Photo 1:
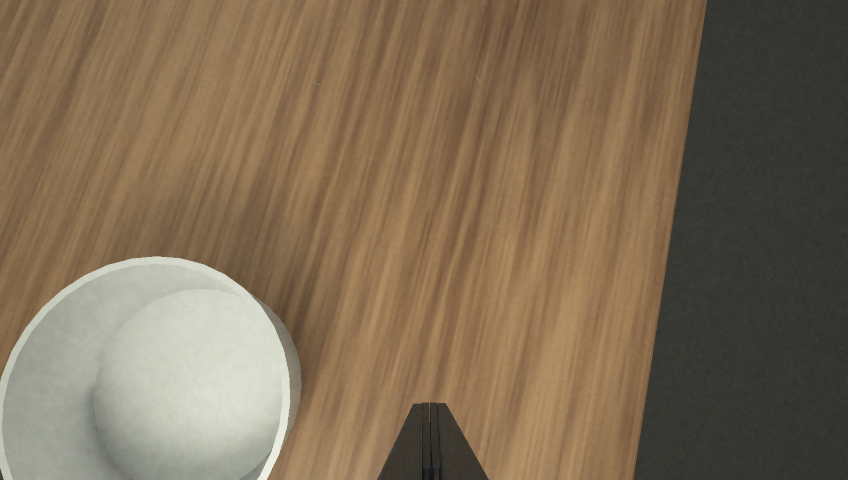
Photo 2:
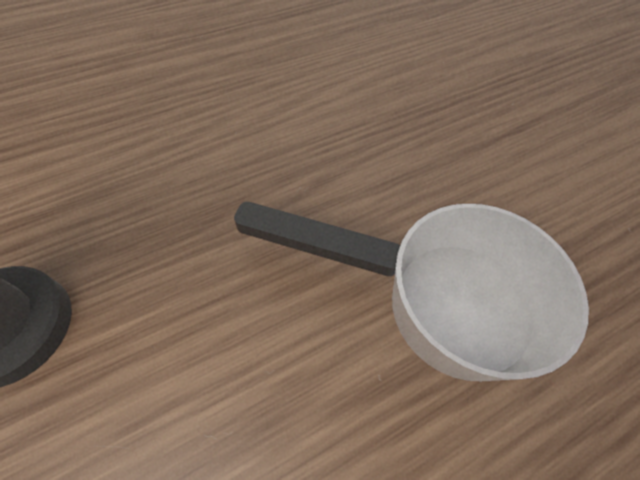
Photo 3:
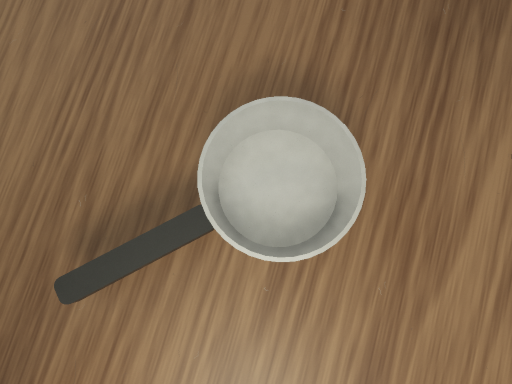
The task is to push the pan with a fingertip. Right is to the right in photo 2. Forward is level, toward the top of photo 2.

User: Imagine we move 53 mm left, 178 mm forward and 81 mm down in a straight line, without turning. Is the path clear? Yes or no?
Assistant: Yes
